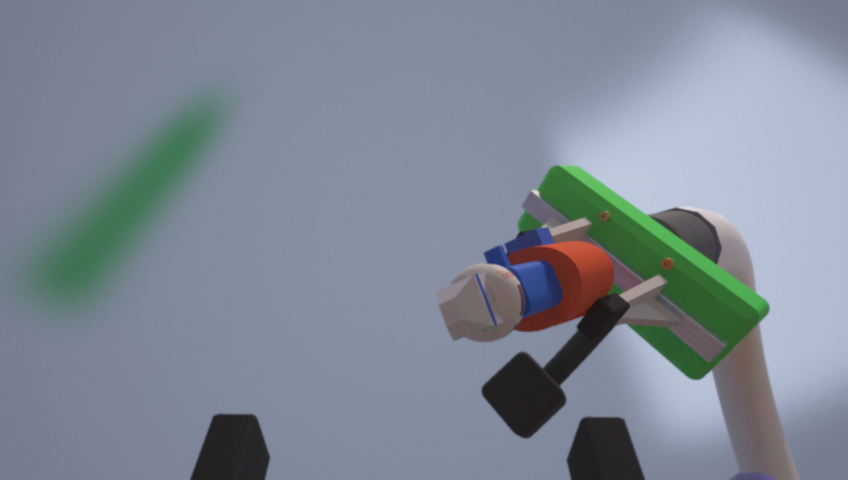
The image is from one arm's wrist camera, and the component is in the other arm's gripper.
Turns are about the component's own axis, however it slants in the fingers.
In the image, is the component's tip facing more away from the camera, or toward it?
Toward
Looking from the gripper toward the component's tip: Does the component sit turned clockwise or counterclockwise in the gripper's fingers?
Counterclockwise
